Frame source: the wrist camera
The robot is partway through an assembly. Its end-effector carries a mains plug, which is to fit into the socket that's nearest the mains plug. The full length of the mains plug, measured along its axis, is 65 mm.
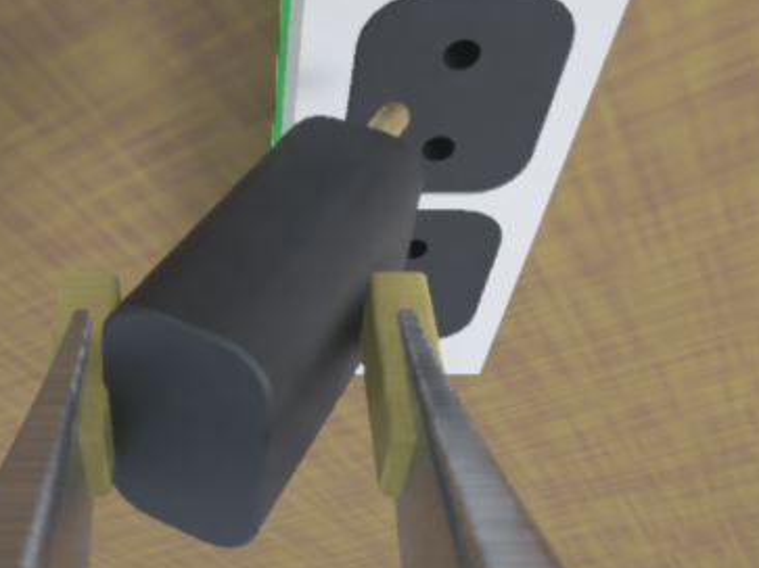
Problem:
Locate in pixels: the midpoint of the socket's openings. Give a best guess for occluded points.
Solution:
(449, 104)
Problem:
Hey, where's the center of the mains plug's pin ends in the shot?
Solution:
(385, 170)
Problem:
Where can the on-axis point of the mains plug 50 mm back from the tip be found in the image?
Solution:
(240, 360)
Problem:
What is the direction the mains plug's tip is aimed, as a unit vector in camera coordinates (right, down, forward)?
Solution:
[0.46, -0.57, 0.68]
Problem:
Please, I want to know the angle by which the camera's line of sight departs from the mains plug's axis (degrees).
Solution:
33.4°
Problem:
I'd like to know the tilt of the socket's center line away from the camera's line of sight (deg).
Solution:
41.8°
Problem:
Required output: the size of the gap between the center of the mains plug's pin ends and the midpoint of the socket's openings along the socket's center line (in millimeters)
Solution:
12.7 mm
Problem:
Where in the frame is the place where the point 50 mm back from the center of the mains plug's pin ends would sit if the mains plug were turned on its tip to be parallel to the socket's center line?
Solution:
(427, 455)
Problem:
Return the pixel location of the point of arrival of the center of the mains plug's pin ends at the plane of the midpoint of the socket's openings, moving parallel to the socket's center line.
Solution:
(377, 114)
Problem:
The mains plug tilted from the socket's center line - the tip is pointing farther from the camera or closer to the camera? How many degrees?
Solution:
Farther, 21.4°
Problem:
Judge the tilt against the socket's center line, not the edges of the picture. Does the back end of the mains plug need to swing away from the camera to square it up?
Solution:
Yes
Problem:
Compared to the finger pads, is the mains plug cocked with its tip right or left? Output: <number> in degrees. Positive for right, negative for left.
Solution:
27.6
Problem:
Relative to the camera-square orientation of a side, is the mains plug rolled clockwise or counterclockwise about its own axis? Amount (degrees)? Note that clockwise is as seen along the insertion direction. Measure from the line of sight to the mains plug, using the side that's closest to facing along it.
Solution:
Counterclockwise, 22.8°
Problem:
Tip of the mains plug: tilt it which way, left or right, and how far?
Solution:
22.4° to the left
